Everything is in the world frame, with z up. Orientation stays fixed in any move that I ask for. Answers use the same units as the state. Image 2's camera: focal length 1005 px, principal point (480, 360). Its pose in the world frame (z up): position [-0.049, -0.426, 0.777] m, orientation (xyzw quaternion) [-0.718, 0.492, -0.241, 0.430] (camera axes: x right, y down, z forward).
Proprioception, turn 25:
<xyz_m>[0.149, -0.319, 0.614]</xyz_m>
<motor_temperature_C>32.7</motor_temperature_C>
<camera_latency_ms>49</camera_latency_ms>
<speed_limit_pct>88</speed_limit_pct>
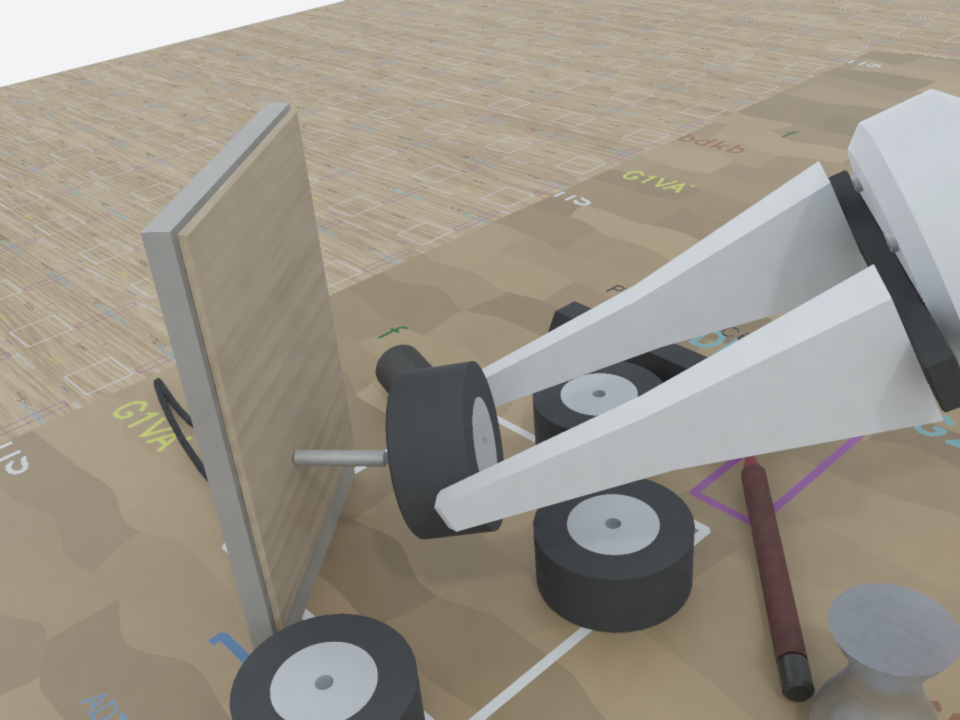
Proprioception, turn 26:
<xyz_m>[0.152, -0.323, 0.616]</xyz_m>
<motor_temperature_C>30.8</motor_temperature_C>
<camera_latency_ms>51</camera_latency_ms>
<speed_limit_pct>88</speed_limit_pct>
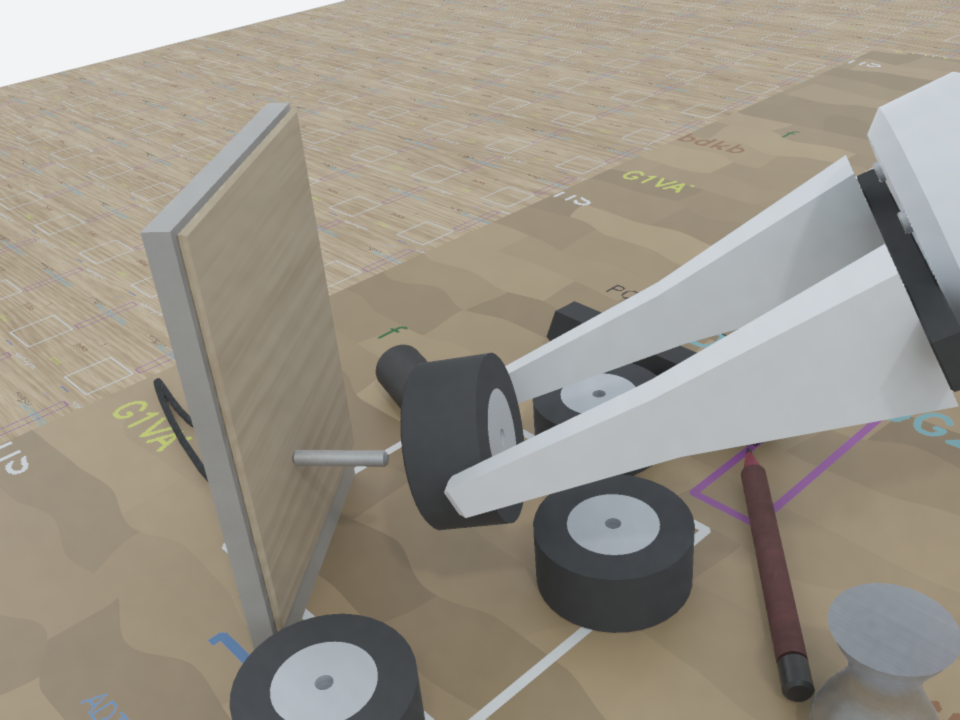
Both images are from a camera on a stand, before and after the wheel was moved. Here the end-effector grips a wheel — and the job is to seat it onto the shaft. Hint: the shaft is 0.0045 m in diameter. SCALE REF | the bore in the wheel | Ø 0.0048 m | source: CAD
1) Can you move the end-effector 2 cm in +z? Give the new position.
[0.152, -0.323, 0.636]
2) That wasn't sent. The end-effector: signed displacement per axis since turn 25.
[0.003, -0.004, 0.002]
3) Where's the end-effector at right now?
[0.152, -0.323, 0.616]
